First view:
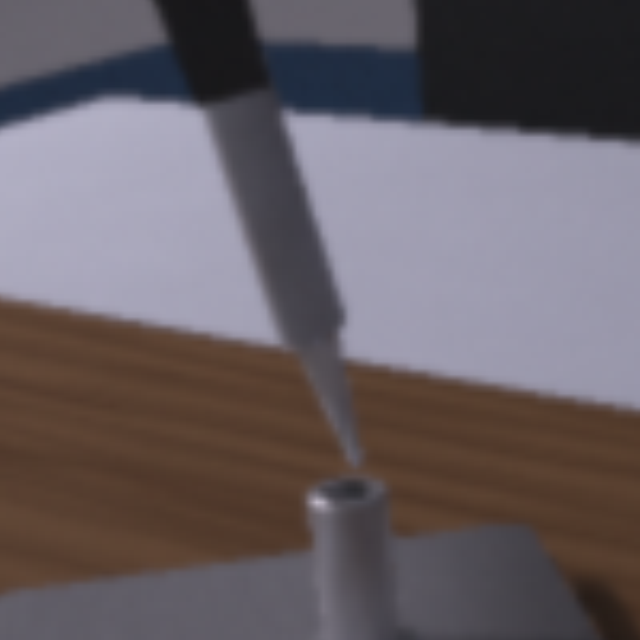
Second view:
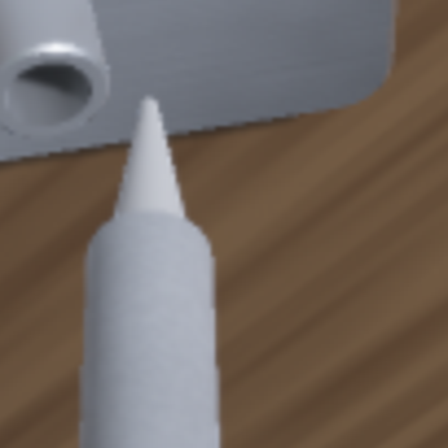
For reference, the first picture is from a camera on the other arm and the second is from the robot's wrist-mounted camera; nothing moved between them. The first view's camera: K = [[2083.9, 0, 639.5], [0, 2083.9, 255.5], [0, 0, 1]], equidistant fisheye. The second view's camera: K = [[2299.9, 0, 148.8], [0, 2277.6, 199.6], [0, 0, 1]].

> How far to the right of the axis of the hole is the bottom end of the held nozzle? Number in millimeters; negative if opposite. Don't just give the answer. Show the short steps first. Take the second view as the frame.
Leading end at (149, 104), hole at (48, 94)
Gap along the axis ≈ 0.3 mm
Pushed straight in, it lands at (148, 102)
Its miss has a component of 95.6 px to the right
Scale that way ≈ 12.13 px/mm
Offset = 95.6 / 12.13 = 7.9 mm
=> 7.9
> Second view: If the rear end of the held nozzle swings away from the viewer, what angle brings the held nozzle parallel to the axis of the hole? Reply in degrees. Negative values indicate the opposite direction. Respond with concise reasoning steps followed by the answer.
If it were straight, the held nozzle would be seen about 45° from end-on
It's seen about 32° from end-on
Its rear end leans 45 - 32 = 13° toward the viewer, so its leading end points away from the viewer
=> 13
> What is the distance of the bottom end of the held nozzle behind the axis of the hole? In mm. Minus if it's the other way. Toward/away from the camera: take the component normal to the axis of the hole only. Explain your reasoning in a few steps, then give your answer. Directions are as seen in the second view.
The second view: leading end at (149, 104), hole at (48, 94)
The first view: leading end at (357, 463), hole at (347, 490)
Let g be the gap along the axis, d the offset away from the second view's camera, and s the offset to the right in the second view
s ≈ 7.9 mm
In the second view it looks 2.6 mm out along the axis: 0.7 g + 0.71 d - 0.02 s = 2.6
In the first view it looks 1.7 mm across the axis (right is positive): 0.97 d - 0.23 s = 1.7
Solving: g = 0.3 mm, d = 3.6 mm
=> 3.6
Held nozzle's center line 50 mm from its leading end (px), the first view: (249, 135)
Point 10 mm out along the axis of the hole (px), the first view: (340, 419)
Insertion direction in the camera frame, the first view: [0.05, 0.96, 0.27]
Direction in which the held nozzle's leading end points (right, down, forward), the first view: [0.20, 0.86, 0.48]
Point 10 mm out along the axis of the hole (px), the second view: (67, 181)
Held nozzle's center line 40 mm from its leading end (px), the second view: (149, 415)
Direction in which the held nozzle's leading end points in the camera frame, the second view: [0.00, -0.57, 0.82]
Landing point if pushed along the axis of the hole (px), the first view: (358, 466)
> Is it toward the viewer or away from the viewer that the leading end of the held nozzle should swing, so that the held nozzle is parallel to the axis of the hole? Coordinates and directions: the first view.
Toward
